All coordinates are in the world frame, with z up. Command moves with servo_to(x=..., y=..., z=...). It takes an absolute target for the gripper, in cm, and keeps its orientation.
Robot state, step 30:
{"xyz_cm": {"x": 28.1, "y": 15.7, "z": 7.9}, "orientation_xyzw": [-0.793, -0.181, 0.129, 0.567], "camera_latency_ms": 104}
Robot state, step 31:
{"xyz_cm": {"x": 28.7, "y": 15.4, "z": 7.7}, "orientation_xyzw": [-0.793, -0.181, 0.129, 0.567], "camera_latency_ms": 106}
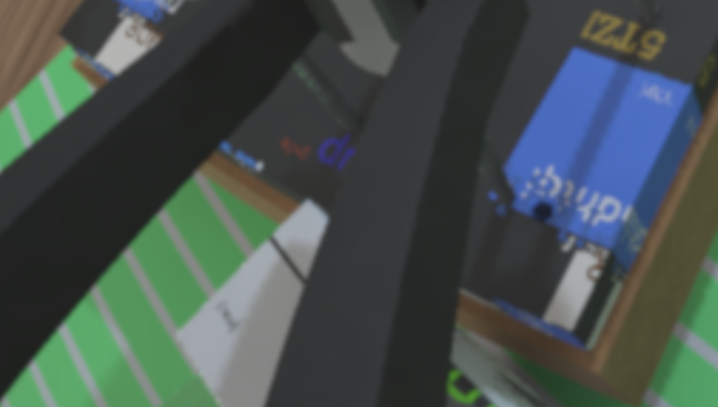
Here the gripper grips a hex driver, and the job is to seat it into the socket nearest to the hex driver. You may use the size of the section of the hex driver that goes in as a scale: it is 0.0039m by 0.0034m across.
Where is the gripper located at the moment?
{"x": 28.7, "y": 15.4, "z": 7.7}

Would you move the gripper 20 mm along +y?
servo_to(x=28.7, y=17.4, z=7.7)

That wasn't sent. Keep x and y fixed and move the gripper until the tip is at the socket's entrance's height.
servo_to(x=28.7, y=15.4, z=7.7)

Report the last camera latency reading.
106 ms

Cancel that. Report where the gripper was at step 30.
{"x": 28.1, "y": 15.7, "z": 7.9}
